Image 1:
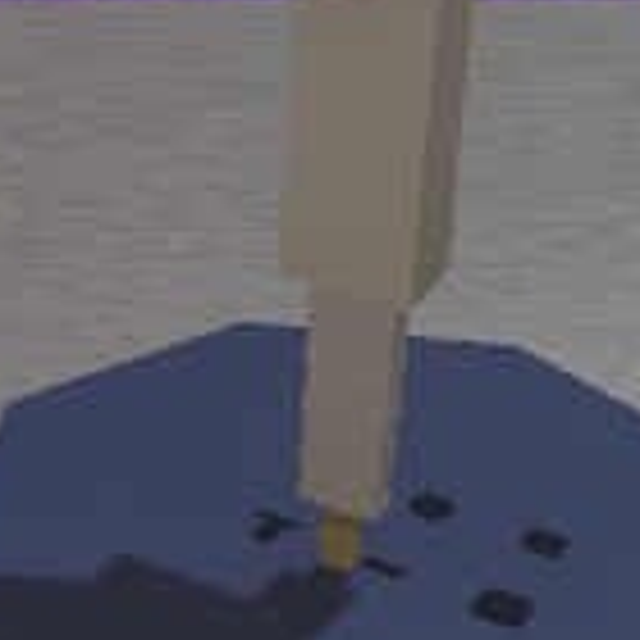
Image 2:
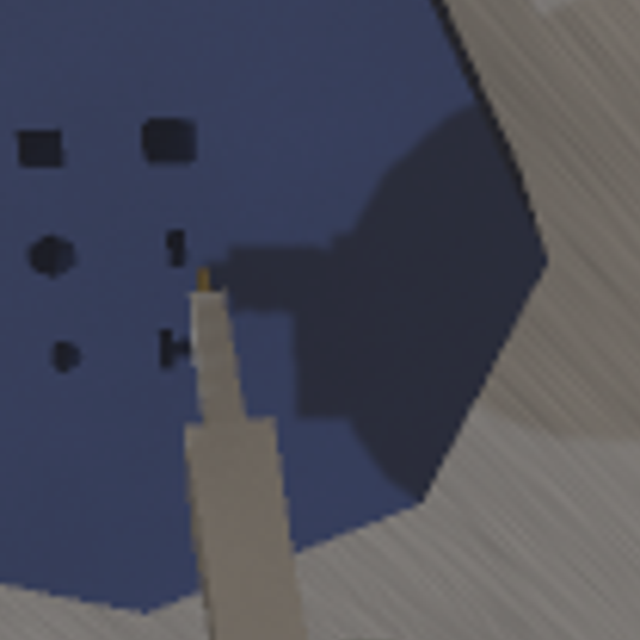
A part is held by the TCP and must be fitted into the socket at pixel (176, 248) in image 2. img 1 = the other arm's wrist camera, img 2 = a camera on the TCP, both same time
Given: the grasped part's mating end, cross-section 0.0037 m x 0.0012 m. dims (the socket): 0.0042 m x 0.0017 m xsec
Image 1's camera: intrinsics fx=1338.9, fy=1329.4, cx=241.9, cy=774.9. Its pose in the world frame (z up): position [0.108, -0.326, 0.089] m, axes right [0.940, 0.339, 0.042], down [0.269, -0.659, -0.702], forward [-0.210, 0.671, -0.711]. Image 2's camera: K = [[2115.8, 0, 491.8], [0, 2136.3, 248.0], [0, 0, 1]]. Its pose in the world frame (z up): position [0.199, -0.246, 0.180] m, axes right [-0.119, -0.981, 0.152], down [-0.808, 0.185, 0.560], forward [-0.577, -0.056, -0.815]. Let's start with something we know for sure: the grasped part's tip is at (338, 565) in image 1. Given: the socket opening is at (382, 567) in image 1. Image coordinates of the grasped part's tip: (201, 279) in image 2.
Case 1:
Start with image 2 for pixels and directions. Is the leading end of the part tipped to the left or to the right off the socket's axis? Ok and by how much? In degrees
2.7° left

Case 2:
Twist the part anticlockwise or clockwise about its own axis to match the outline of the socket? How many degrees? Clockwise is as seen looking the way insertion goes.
Hard to tell from this view: somewhere between 30.0° clockwise and 6.0° anticlockwise. A closer look or another angle would help.

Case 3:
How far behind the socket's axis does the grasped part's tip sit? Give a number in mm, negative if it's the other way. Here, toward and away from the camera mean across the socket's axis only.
+4

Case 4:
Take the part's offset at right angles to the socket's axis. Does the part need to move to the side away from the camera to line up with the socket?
No
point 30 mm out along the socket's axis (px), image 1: (429, 241)
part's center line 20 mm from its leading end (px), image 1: (354, 366)
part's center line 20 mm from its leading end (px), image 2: (222, 414)
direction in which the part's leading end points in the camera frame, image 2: [-0.20, -0.56, 0.80]
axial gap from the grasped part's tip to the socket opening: 0 mm
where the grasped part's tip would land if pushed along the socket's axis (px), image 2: (201, 278)
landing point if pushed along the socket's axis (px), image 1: (338, 566)
